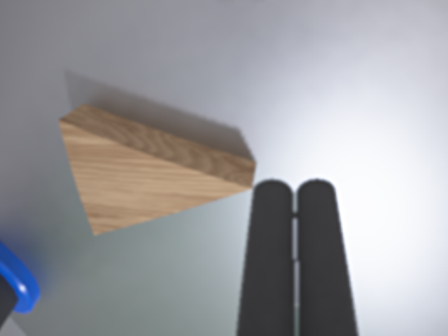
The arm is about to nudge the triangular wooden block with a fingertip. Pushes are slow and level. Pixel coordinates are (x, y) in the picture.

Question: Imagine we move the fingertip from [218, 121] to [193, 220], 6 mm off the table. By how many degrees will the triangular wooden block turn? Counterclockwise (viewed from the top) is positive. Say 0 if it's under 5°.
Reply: -55
